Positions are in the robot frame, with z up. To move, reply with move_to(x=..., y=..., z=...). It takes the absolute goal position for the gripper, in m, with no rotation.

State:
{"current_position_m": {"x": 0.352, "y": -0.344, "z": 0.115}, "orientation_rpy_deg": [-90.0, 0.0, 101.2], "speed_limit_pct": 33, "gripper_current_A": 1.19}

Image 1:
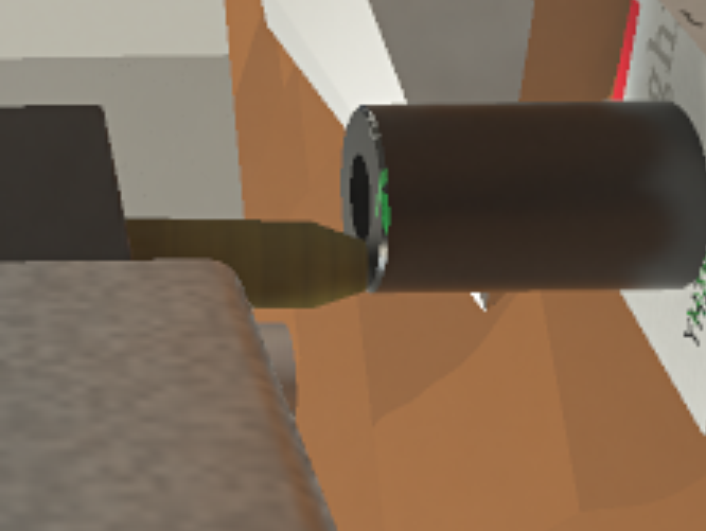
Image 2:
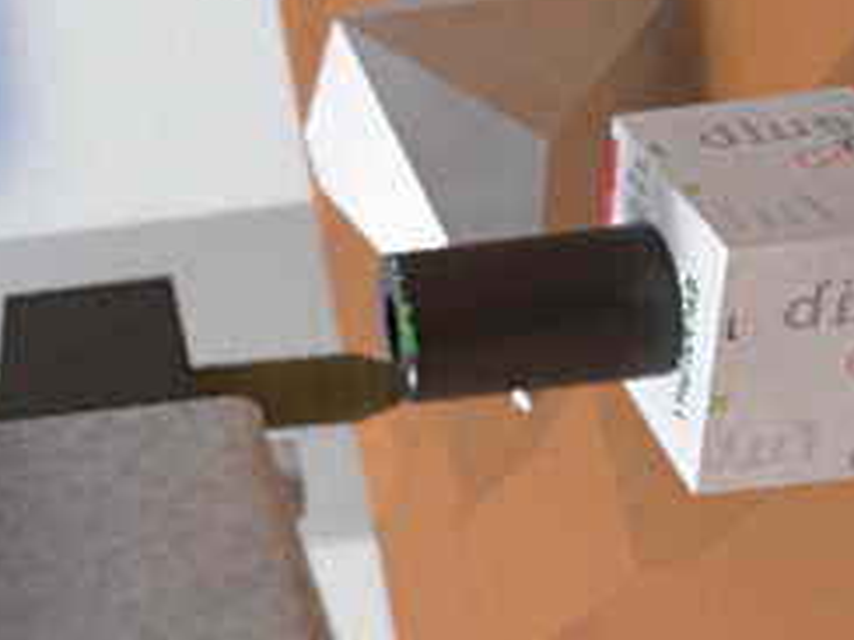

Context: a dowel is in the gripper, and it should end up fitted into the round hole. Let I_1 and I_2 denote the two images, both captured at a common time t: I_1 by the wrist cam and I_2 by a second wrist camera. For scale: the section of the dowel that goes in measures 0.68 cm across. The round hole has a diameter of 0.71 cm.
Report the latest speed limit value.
33%
